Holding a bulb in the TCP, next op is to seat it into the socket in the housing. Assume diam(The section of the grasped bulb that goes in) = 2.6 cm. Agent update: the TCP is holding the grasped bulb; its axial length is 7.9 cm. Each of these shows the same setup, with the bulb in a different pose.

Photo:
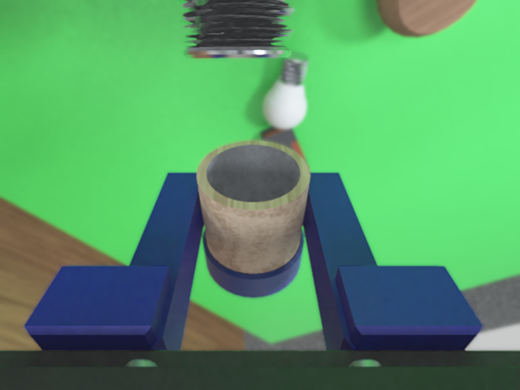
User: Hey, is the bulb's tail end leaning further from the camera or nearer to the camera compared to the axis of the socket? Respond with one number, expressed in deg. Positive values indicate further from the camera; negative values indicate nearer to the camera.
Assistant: 17.5
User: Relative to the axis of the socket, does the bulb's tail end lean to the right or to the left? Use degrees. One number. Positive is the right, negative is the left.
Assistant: 0.0
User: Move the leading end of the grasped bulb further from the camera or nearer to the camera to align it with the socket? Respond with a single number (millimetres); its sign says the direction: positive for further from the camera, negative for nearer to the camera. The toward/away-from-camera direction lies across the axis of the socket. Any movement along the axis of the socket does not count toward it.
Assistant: -5.8
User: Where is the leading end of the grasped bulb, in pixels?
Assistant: (237,58)

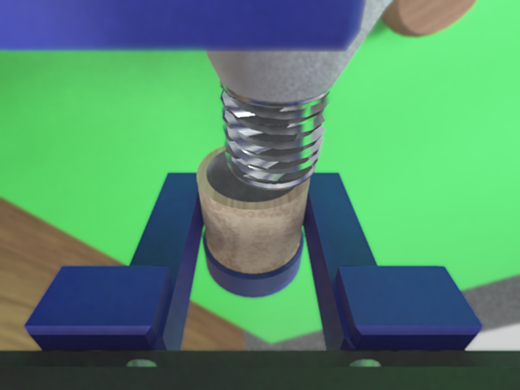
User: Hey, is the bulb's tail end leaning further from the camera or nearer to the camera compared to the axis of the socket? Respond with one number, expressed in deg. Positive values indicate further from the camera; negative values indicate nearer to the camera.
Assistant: -6.7
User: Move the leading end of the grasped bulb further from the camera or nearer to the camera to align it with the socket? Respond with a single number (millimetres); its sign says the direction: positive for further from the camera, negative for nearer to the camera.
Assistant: -1.7
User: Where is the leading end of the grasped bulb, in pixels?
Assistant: (271,158)

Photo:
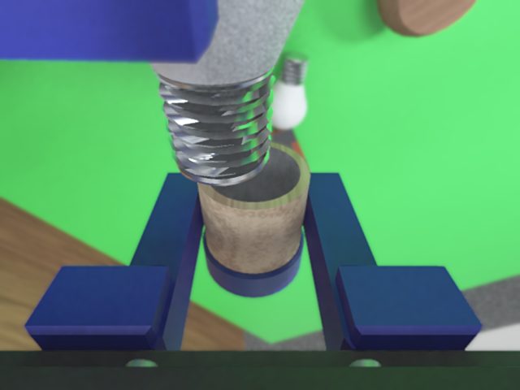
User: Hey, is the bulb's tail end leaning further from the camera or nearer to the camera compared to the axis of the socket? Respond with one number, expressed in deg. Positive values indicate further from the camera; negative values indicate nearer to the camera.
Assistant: -3.6
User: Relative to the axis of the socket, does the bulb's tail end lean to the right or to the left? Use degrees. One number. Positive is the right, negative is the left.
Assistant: 0.4
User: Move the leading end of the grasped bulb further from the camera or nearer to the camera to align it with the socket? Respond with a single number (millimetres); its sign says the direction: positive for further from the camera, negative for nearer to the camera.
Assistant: 0.5
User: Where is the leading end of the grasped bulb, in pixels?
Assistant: (222,155)

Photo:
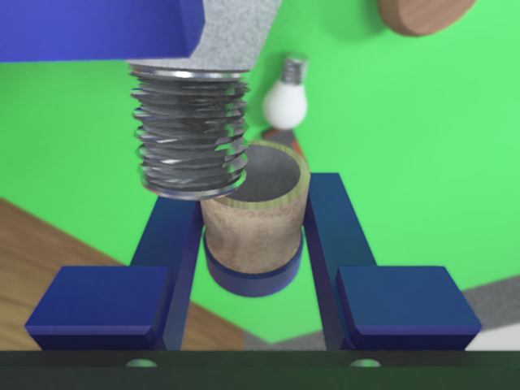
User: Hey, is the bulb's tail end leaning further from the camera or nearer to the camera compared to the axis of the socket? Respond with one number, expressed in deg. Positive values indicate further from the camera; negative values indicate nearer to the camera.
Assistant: 15.4
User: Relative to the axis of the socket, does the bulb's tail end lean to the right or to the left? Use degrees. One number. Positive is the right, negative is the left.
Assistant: 5.2
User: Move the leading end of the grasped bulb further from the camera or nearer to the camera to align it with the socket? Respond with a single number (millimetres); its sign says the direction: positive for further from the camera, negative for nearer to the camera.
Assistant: 8.8
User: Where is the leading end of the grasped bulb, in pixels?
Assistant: (194,178)

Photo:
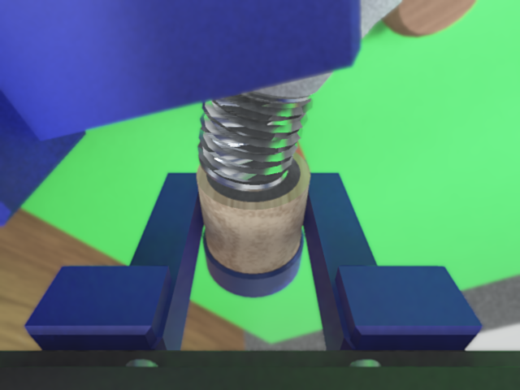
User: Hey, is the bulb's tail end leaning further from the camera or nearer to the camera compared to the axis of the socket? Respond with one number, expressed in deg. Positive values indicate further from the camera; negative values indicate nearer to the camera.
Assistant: -0.4
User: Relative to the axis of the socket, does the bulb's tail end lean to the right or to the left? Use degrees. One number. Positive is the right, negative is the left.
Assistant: 11.8
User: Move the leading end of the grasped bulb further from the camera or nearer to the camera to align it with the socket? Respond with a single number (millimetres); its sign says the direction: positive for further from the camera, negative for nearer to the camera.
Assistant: -0.2
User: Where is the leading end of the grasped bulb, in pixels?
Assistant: (243,162)

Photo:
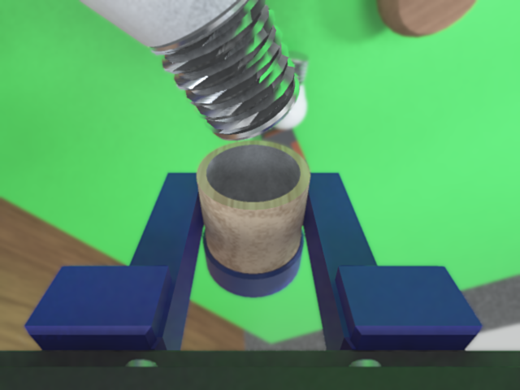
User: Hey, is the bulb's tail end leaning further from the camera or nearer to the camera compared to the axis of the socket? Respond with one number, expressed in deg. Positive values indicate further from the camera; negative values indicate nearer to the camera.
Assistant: -10.5
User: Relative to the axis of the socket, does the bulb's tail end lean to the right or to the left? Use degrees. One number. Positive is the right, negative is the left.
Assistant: -25.0
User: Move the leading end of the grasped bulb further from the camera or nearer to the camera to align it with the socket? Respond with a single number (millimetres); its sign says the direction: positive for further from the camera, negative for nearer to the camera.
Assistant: -3.6
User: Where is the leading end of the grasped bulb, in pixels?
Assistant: (253,105)

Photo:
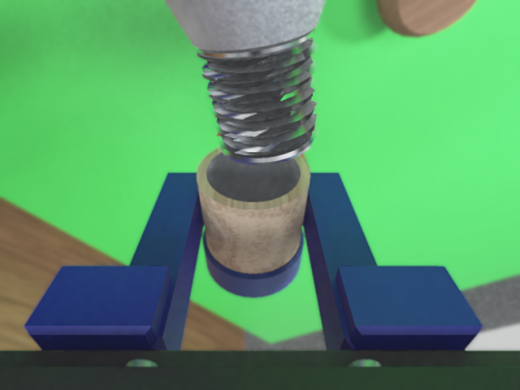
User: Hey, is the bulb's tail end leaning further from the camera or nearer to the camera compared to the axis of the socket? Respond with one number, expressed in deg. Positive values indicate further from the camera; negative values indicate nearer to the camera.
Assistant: 1.2
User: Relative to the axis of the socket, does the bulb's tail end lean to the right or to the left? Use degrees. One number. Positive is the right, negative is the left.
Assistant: -8.1
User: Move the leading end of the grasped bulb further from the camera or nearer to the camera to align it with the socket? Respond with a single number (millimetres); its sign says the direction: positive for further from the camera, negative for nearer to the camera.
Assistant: -0.4
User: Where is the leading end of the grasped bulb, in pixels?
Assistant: (267,139)

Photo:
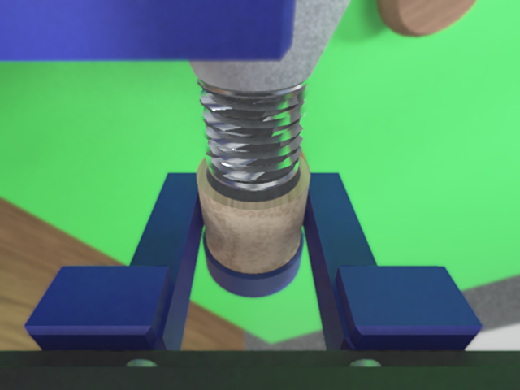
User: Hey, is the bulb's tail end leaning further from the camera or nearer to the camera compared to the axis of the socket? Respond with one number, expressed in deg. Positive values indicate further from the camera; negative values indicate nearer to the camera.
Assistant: 0.0
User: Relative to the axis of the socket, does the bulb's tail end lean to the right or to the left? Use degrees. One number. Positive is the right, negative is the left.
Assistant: 0.0
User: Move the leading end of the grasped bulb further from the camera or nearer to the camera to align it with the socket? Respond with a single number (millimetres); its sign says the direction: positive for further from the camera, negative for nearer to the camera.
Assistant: 0.0
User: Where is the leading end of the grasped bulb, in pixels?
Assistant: (253,162)
